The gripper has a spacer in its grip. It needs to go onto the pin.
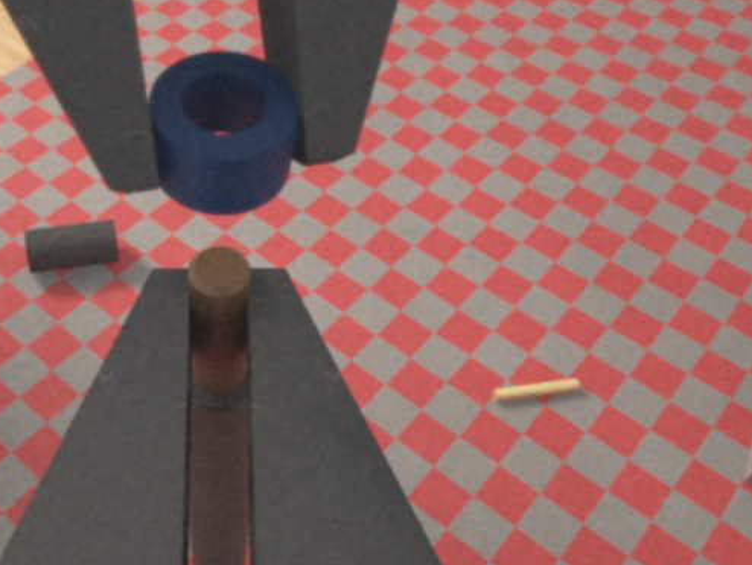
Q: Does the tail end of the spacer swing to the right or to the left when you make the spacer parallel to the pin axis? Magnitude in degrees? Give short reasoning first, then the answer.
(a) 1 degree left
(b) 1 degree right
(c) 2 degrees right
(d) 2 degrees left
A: Leading end at (220, 161)
10 mm back along its center line: (224, 96)
If it were straight, that would be at (220, 97)
The difference has a component of 4.2 px to the right
At about 9.91 px/mm, that's 4.2 / 9.91 = 0.4 mm
Its tail end leans asin(0.4 / 10) = 2° that way, so its leading end points to the left
So: d
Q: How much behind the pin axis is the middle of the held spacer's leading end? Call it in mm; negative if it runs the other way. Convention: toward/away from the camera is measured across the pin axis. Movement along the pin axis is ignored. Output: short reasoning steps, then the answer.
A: Leading end at (220, 161), pin at (219, 266)
Gap along the axis ≈ 22.6 mm
Pushed straight on, it lands at (220, 274)
Its miss has a component of 8.3 px toward the viewer
Scale that way ≈ 6.36 px/mm
Offset = 8.3 / 6.36 = 1.3 mm
So: -1.3
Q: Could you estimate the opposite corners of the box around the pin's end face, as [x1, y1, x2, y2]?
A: [194, 246, 243, 287]
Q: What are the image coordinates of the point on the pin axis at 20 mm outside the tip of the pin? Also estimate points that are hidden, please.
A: (219, 168)
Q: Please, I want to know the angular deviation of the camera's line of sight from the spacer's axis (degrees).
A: 41 degrees
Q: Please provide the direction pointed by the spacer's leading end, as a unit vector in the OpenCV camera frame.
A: [-0.04, 0.58, 0.81]
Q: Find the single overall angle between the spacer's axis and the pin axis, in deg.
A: 2 degrees
